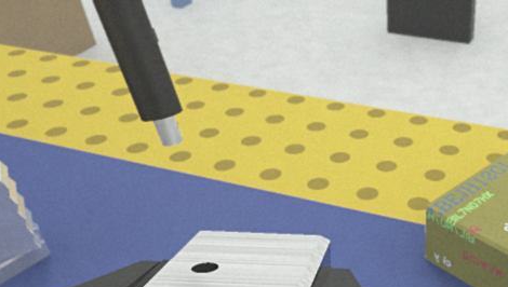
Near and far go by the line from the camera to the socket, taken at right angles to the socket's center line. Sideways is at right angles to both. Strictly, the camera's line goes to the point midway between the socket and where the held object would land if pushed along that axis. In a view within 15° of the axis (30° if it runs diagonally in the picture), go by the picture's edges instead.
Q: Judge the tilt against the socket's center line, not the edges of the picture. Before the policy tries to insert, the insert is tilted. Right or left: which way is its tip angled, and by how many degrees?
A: Right, 13 degrees
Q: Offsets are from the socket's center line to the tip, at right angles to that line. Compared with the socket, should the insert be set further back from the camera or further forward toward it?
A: Further forward
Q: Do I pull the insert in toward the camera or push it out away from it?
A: Pull it in toward the camera, 25.3 mm.
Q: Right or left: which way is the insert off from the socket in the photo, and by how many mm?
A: Left, 2.7 mm
